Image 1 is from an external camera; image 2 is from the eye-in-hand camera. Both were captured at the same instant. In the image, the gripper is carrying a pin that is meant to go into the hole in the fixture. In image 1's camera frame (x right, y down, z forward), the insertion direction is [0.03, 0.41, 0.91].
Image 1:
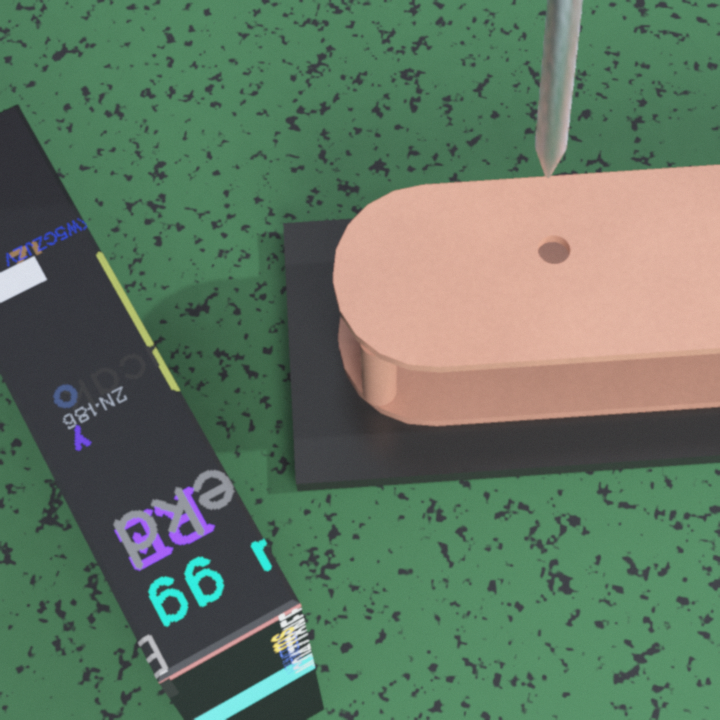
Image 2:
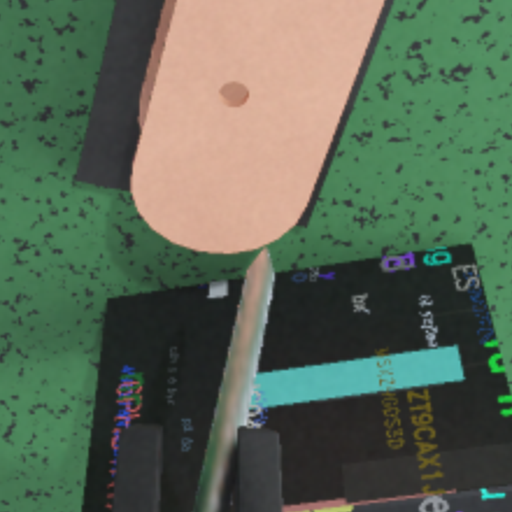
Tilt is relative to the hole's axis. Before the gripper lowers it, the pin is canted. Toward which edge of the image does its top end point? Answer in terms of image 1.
Left

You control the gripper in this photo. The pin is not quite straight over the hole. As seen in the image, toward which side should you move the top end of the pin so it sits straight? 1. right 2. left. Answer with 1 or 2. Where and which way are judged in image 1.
1

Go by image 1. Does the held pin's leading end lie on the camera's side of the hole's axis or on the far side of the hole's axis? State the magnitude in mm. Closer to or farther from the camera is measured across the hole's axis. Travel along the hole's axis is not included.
6.3 mm to the camera's side

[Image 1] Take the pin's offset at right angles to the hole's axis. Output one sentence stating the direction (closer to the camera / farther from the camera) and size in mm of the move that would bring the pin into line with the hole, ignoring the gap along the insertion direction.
Move it 6.3 mm farther from the camera.

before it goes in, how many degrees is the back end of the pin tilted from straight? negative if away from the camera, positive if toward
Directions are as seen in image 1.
-9°

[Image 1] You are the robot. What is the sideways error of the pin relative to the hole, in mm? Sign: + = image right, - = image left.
-2.5 mm
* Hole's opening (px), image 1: (554, 249)
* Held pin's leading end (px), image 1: (547, 176)
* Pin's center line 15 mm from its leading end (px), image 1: (556, 88)
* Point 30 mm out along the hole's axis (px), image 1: (577, 130)
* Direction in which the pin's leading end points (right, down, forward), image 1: [0.04, 0.55, 0.83]
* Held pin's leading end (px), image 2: (266, 248)
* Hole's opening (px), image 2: (233, 94)
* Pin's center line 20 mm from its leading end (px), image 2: (244, 354)
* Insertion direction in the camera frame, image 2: [0.00, -0.59, 0.81]
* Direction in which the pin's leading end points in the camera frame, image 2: [0.16, -0.56, 0.81]
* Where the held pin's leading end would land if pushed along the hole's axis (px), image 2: (261, 124)
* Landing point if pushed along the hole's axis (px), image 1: (528, 286)

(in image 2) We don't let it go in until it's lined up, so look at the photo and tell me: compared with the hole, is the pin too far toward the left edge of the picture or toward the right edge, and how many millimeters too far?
Toward the right edge, 4.0 mm

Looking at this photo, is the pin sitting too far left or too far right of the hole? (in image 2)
It's sitting too far right.
